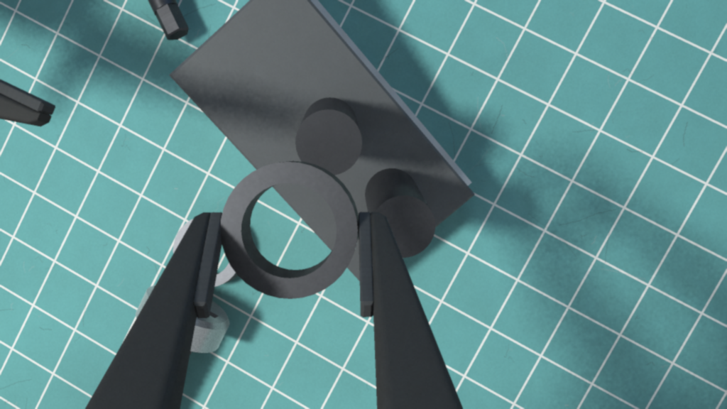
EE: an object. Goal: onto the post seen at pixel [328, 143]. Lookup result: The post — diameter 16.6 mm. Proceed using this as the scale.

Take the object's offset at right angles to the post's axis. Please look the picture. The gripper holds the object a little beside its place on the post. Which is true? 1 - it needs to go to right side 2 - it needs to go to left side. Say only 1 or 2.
1
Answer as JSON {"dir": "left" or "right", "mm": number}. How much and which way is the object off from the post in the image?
{"dir": "left", "mm": 6.3}
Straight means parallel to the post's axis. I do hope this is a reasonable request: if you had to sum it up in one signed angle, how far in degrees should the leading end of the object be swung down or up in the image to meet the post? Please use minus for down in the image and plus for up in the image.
+9°
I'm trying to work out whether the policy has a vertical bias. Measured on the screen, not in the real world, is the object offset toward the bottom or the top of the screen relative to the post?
Bottom
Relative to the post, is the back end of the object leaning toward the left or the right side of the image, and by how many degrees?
Toward the left side, 4 degrees
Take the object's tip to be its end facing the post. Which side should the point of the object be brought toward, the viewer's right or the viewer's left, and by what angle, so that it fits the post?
The viewer's left, 4°
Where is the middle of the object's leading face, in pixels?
(294,225)
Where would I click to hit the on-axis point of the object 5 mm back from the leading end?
(291,228)
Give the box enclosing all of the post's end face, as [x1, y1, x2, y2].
[295, 109, 361, 175]
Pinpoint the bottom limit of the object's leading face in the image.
(295,289)
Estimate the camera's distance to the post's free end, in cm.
17.1 cm
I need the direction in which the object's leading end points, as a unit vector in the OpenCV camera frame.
[0.03, -0.08, 1.00]
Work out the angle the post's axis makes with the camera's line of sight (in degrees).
8°
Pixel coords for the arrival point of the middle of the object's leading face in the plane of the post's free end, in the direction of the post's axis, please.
(304,185)
